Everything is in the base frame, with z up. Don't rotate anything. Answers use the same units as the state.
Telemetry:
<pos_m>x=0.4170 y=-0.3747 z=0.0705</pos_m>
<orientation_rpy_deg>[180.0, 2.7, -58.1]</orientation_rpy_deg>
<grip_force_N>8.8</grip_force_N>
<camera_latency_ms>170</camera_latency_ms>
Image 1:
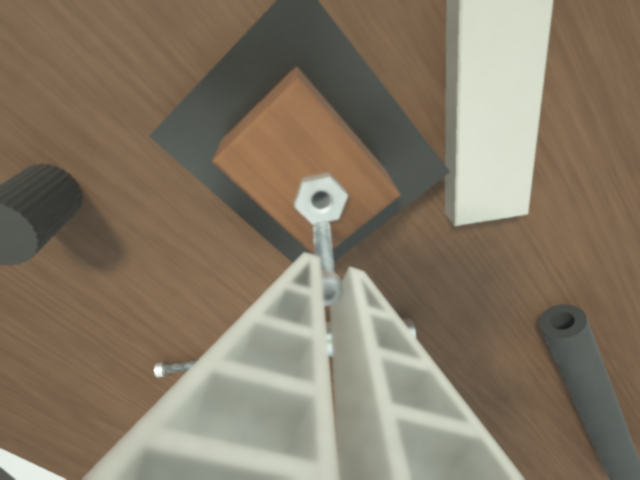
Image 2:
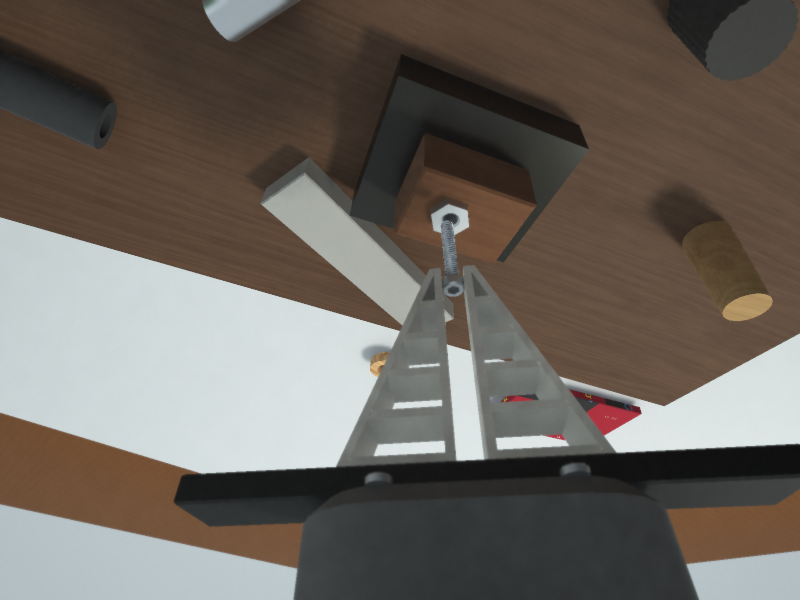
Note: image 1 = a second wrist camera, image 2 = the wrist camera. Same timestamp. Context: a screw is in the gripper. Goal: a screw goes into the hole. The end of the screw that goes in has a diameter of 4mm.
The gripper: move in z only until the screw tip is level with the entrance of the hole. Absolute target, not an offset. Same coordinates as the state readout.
x=0.4170 y=-0.3747 z=0.0642
